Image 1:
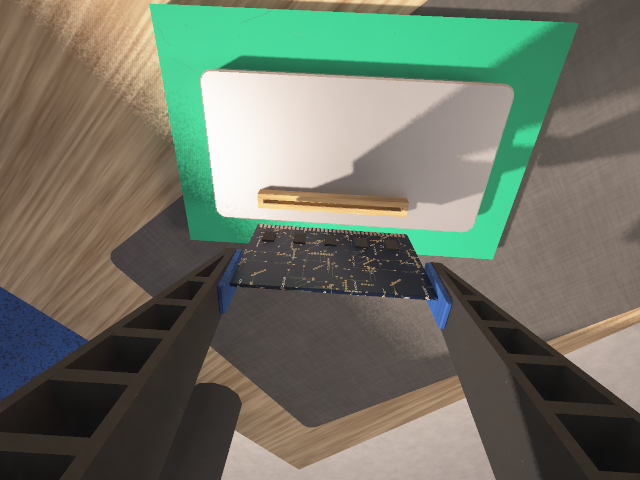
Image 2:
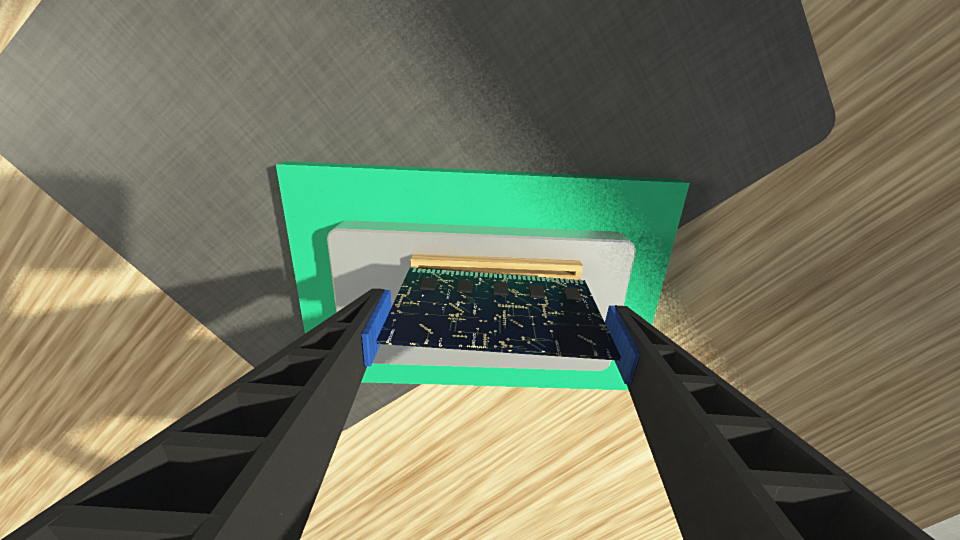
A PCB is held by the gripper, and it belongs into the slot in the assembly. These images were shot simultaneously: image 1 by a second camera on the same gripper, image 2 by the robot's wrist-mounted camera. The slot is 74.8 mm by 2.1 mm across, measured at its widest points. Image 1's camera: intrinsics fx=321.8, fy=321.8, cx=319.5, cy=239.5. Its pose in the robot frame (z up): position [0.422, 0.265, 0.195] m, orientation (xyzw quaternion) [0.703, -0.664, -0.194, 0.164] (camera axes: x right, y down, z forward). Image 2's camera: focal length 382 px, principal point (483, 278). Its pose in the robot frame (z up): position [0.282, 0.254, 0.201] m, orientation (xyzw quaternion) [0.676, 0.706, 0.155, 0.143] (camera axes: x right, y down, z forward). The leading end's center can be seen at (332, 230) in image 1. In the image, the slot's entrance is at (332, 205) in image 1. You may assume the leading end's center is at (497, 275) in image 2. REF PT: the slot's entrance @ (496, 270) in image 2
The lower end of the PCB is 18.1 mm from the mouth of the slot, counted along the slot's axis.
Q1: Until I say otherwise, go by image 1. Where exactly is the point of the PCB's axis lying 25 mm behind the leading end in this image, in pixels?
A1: (333, 255)

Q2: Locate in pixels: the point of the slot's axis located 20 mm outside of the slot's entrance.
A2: (331, 221)

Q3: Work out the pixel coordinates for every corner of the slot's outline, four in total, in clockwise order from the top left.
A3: (265, 199), (400, 207), (399, 211), (265, 203)

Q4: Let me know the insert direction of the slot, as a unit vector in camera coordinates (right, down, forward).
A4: [0.06, -0.49, 0.87]

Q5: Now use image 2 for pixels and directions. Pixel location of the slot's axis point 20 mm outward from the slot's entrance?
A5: (498, 289)

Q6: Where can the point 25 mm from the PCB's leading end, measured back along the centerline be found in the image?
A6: (497, 305)

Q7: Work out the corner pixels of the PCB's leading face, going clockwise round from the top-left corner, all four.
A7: (413, 267), (581, 279), (580, 282), (413, 271)

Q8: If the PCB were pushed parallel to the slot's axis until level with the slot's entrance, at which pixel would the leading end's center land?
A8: (495, 259)

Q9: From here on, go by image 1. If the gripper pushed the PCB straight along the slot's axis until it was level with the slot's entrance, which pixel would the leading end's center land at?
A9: (333, 215)

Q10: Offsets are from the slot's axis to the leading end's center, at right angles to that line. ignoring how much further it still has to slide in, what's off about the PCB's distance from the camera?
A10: it's too far

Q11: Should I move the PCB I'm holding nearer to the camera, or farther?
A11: I should move it nearer.

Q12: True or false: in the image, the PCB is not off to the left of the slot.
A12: True

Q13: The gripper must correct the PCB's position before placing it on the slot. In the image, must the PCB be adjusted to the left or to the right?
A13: To the left

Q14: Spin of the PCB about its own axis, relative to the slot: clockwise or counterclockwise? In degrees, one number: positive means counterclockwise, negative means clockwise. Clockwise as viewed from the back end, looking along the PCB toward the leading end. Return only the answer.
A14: -1.3

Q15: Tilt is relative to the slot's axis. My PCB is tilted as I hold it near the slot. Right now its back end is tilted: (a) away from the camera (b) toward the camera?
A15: b

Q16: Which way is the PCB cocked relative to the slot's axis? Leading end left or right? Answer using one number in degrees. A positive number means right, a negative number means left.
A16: -1.7

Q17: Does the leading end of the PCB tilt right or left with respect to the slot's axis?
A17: left

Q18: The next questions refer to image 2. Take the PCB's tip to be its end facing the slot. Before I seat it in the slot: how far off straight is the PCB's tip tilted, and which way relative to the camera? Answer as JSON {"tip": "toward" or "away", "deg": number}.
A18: {"tip": "toward", "deg": 2.3}

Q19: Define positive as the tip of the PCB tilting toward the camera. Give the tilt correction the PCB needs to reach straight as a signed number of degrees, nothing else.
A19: -2.3
